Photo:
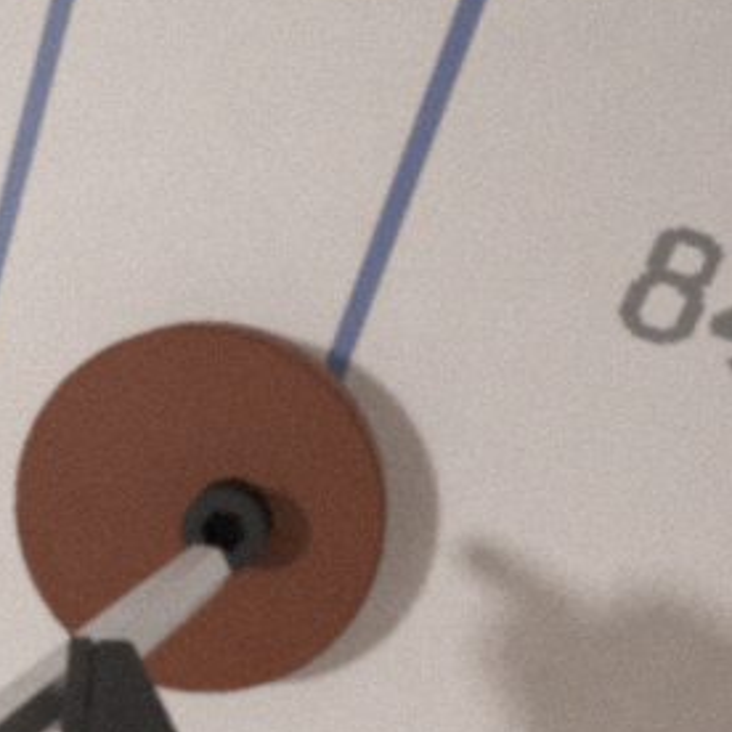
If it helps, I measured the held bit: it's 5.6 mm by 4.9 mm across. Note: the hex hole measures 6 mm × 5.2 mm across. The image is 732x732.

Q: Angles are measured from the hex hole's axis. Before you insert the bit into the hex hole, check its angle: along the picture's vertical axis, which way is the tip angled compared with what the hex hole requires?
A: Up
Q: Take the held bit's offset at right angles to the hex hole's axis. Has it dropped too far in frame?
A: No
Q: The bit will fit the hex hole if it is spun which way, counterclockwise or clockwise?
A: clockwise
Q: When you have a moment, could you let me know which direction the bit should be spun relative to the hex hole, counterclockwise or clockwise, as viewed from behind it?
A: Clockwise
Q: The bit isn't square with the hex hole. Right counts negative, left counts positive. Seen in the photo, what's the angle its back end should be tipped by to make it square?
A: -13°
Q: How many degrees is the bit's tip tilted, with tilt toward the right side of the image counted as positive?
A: 13°
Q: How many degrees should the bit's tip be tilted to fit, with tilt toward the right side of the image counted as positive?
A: -13°
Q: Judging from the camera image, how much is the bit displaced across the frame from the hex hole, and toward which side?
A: 2 mm toward the right
